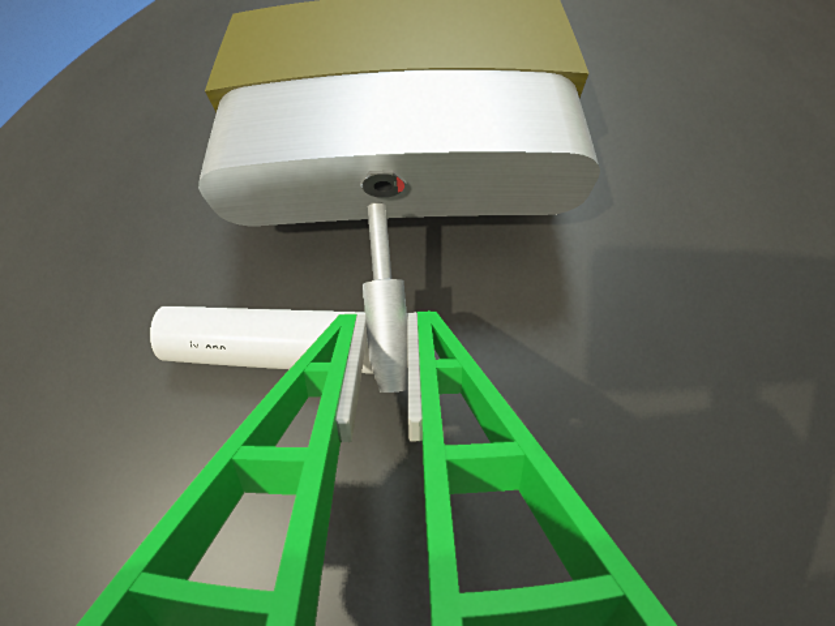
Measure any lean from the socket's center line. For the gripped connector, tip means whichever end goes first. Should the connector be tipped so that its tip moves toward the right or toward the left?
Its tip should move toward the right.
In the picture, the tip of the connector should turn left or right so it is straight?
right
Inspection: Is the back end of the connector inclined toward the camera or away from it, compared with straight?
The back end is inclined 14° away from the camera.
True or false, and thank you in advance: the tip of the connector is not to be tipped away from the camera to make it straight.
False
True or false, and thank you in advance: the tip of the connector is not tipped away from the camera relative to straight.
True
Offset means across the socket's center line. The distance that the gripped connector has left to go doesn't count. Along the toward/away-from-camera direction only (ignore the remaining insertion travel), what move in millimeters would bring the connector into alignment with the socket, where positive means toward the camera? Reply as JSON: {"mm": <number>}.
{"mm": 1.8}
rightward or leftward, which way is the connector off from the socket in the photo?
leftward
